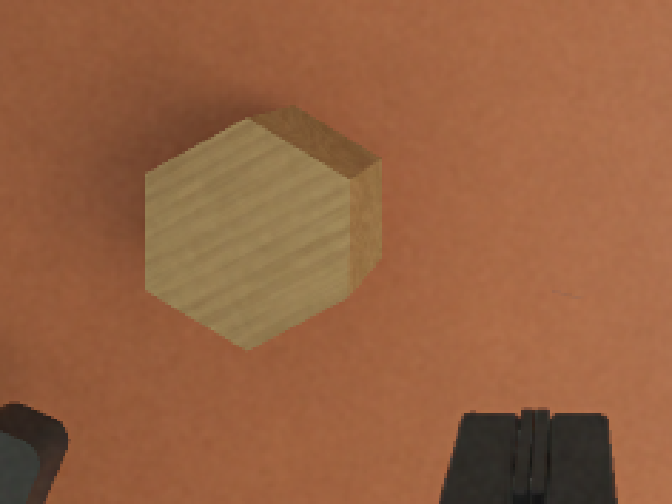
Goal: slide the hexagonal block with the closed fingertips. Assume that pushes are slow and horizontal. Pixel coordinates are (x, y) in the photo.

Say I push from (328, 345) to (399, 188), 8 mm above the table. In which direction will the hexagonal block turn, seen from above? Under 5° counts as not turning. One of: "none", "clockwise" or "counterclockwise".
counterclockwise

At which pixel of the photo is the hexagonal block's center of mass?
(272, 219)
